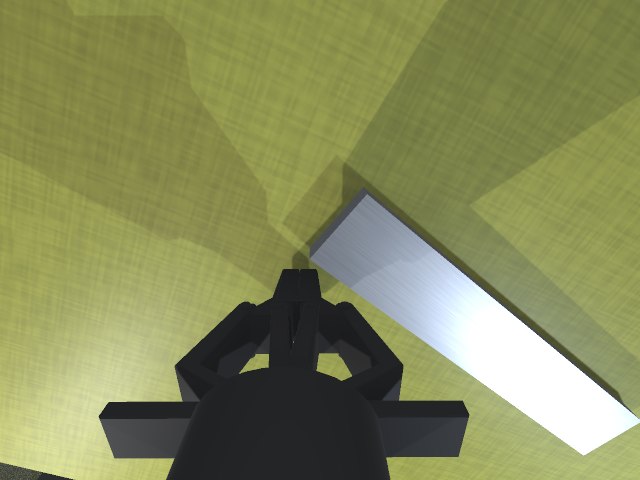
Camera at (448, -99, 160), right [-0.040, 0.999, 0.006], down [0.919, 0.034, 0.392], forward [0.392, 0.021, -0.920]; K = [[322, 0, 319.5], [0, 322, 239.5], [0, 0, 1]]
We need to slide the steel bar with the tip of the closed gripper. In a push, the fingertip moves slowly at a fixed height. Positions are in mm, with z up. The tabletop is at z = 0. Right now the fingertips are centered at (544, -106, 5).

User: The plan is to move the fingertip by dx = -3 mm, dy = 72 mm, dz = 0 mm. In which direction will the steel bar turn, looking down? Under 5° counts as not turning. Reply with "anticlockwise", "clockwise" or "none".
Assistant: clockwise

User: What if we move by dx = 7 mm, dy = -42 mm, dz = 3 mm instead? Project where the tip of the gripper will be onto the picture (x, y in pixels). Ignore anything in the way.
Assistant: (224, 298)

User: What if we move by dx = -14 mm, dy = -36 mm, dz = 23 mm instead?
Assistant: (221, 286)

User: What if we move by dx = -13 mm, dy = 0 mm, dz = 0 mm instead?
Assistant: (300, 267)
